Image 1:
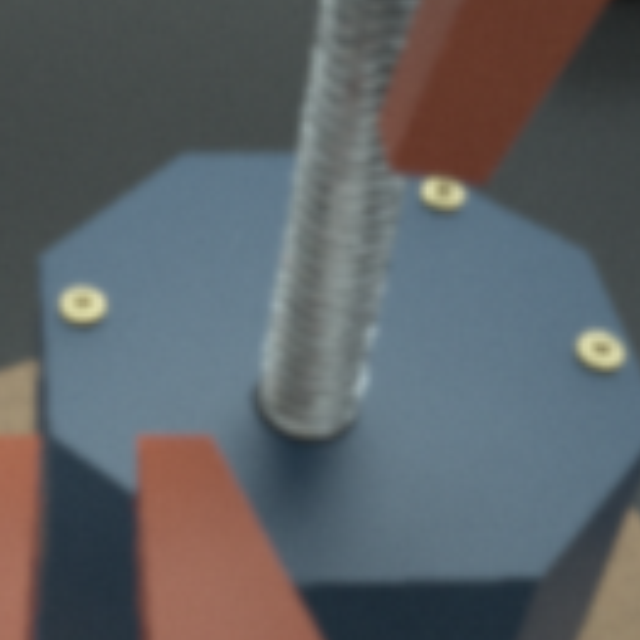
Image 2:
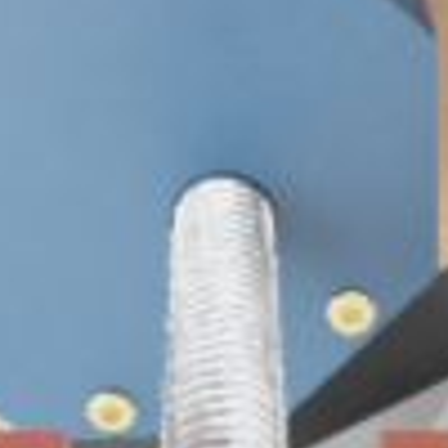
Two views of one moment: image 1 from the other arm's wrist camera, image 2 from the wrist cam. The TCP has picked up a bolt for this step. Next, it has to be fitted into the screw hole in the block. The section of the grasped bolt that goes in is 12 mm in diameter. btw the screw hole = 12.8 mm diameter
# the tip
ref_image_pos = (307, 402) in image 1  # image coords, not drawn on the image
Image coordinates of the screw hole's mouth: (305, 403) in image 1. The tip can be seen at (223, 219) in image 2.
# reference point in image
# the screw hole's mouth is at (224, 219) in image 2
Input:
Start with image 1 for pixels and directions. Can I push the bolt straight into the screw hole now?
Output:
Yes. It's lined up and straight, so guide it straight in.
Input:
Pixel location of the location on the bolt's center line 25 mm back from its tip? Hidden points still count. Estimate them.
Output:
(337, 246)
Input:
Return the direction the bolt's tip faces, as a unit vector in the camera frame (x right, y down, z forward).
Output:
[-0.05, 0.78, 0.62]
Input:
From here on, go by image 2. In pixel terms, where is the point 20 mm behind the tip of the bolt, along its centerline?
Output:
(223, 308)
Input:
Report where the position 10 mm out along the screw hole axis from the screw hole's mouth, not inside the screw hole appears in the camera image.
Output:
(223, 262)
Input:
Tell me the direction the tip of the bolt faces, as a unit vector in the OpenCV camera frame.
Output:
[0.00, -0.44, 0.90]
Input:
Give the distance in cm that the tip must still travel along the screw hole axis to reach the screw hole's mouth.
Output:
0.02 cm
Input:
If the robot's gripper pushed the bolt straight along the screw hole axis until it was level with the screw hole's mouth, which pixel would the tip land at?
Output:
(223, 218)
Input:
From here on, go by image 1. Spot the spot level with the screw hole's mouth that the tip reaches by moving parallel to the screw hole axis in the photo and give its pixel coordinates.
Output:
(307, 403)
